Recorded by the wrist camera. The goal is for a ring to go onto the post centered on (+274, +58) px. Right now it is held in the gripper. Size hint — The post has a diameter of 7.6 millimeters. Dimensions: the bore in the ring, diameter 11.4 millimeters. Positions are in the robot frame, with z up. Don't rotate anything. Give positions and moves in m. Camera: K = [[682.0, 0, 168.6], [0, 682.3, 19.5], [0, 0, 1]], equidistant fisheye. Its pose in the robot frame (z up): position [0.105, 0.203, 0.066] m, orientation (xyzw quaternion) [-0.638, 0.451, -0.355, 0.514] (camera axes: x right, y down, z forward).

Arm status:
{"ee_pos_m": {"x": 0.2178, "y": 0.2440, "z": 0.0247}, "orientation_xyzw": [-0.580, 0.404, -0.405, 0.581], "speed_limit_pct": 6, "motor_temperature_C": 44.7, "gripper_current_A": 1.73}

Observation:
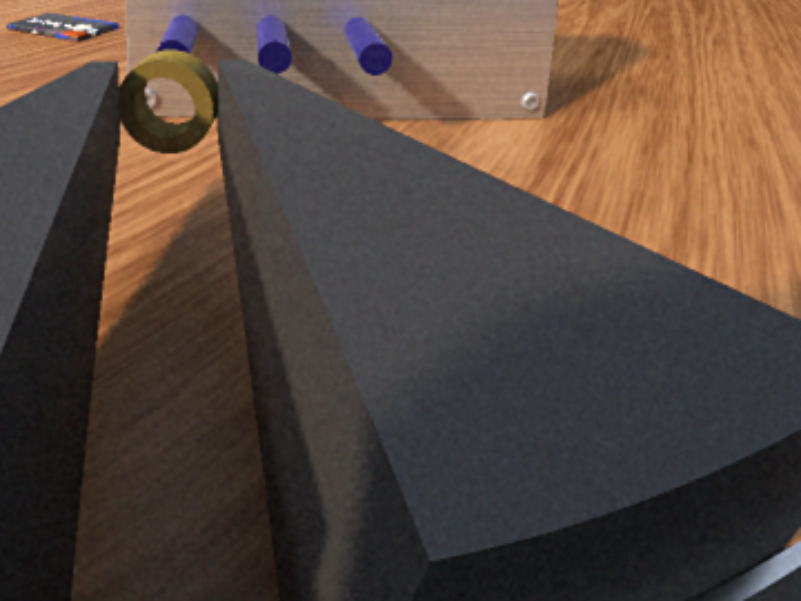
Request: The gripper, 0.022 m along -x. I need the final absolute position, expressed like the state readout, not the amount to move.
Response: {"x": 0.1958, "y": 0.2440, "z": 0.0247}
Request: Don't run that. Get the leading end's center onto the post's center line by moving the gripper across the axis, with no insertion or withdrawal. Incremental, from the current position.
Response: {"x": 0.0047, "y": -0.0195, "z": 0.0012}
